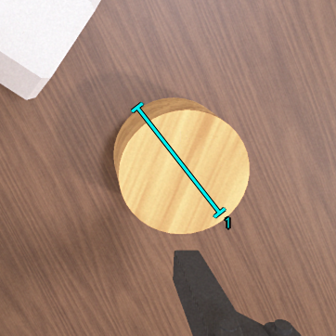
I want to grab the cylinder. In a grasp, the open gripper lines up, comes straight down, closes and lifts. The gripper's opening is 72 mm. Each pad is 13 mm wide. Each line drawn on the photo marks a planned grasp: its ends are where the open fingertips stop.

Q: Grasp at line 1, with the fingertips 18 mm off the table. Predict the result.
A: It's held firmly, and lifts cleanly.
